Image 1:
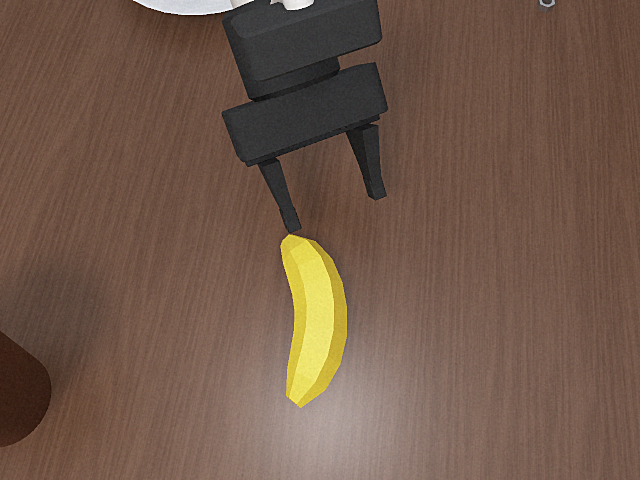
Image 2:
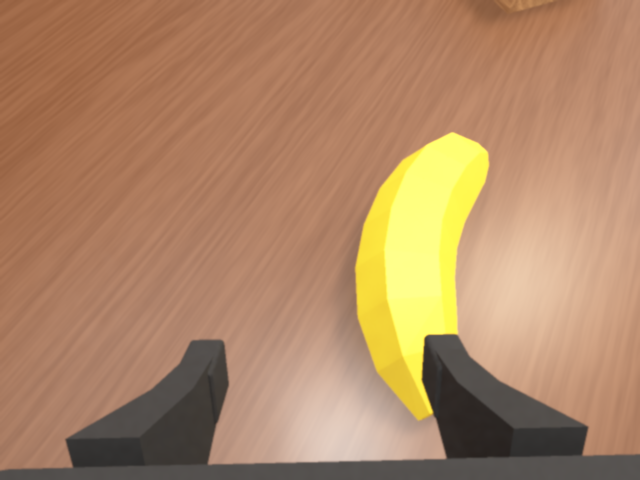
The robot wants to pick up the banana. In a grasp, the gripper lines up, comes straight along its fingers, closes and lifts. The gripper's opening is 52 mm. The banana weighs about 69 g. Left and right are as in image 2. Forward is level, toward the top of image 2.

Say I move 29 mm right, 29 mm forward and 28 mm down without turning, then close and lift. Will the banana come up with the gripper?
Yes.
